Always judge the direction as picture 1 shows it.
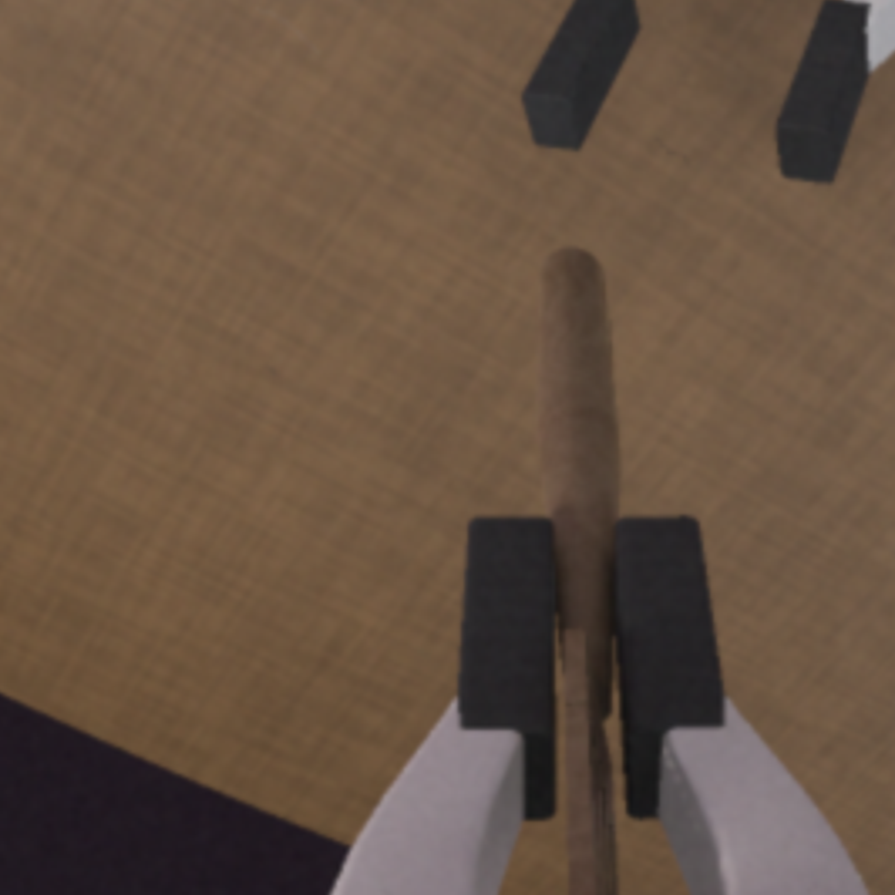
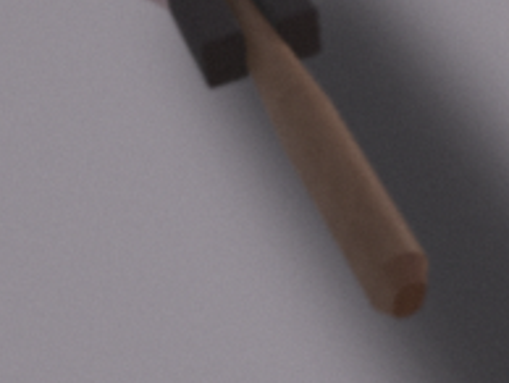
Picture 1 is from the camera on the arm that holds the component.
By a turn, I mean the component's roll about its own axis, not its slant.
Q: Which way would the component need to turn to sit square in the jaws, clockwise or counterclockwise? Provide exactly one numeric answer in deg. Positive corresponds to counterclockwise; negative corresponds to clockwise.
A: -9

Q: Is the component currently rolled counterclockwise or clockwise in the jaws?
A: Counterclockwise
